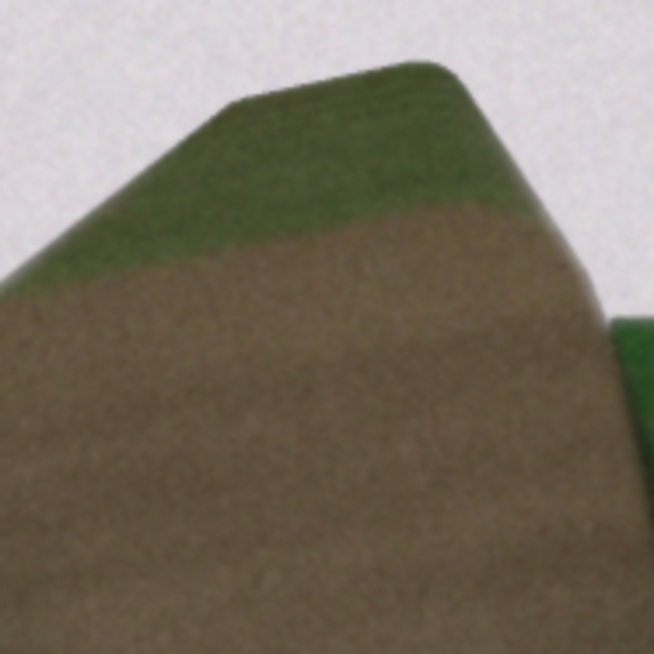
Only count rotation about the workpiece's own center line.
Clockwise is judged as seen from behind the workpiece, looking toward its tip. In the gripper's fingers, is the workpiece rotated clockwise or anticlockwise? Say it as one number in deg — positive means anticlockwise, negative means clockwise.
12
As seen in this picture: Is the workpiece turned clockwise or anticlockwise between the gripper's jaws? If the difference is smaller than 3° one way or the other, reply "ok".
anticlockwise
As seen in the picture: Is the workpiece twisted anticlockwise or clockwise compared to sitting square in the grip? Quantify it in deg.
12° anticlockwise
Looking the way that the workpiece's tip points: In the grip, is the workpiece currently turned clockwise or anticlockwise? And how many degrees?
12° anticlockwise
